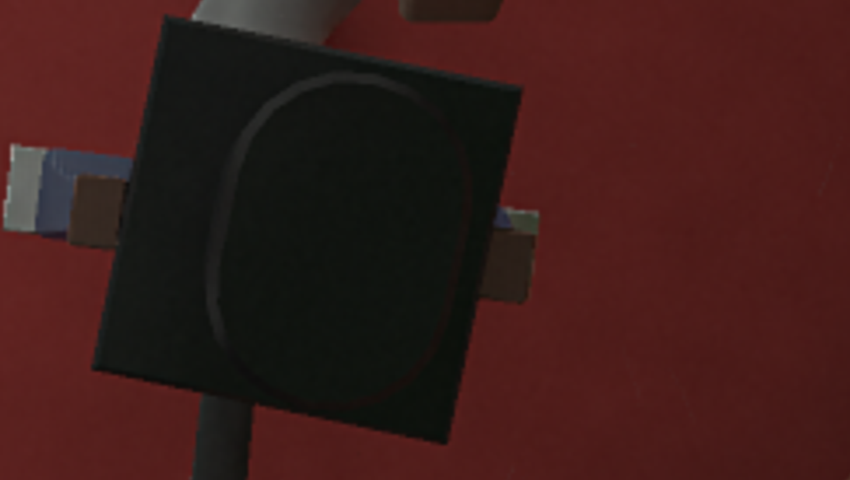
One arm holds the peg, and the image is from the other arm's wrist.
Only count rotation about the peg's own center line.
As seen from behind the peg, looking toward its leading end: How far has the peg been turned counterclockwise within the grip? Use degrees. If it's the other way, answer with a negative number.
4
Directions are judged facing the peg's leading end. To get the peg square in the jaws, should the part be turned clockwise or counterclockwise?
Counterclockwise
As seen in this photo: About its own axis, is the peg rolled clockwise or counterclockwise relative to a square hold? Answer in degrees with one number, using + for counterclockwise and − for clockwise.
-4
